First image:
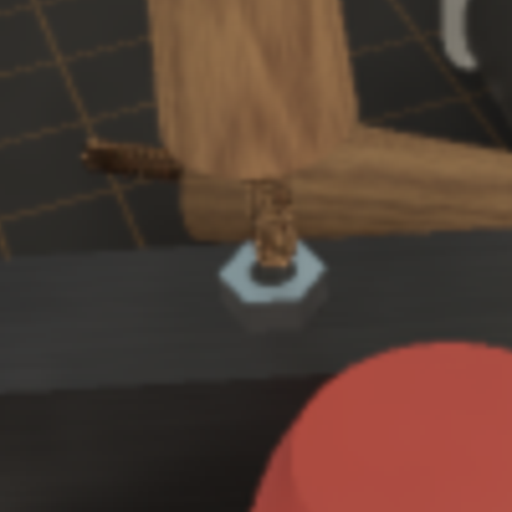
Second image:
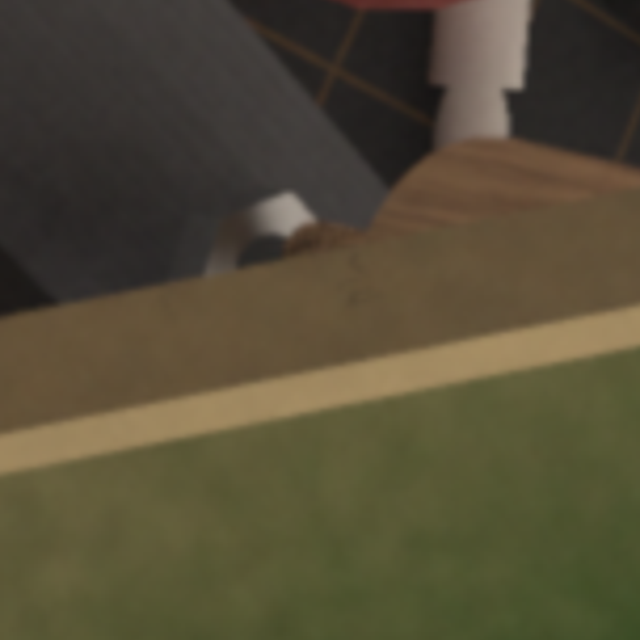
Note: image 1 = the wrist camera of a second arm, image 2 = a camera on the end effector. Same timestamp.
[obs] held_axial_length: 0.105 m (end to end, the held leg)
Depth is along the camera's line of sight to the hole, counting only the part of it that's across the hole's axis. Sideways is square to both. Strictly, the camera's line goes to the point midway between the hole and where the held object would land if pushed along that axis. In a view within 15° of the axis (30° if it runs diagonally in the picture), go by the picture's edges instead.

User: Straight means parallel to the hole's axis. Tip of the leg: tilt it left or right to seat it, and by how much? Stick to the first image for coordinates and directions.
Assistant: Left by 1.5°

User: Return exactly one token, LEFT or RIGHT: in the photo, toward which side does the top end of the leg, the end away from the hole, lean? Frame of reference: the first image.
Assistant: LEFT

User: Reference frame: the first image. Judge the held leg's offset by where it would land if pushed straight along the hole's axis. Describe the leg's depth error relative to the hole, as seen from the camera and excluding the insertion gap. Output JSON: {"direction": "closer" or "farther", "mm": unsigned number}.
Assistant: {"direction": "closer", "mm": 2.2}

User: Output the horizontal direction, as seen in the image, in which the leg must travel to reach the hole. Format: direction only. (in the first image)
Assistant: left

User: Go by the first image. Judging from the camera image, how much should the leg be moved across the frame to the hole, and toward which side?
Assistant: 0.8 mm toward the left

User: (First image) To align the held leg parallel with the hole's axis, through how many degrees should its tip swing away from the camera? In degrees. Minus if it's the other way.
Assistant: -1.3
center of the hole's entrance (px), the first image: (272,270)
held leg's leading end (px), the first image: (276,253)
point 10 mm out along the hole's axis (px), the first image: (266,214)
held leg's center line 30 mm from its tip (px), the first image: (252,74)
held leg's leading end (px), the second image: (308,253)
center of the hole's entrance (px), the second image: (268,271)
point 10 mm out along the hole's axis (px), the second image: (331,287)
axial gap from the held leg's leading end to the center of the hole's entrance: 4.9 mm
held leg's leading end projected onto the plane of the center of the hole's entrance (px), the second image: (278,245)
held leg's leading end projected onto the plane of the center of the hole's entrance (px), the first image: (279,280)
